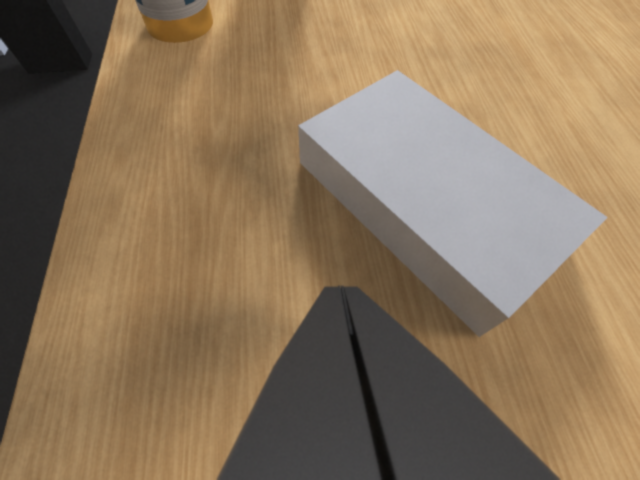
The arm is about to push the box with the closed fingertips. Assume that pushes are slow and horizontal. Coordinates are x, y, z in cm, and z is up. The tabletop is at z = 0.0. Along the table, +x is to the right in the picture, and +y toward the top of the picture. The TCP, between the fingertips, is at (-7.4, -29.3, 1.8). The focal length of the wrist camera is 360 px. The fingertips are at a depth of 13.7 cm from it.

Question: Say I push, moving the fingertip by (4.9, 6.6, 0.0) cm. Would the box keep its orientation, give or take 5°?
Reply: Yes.
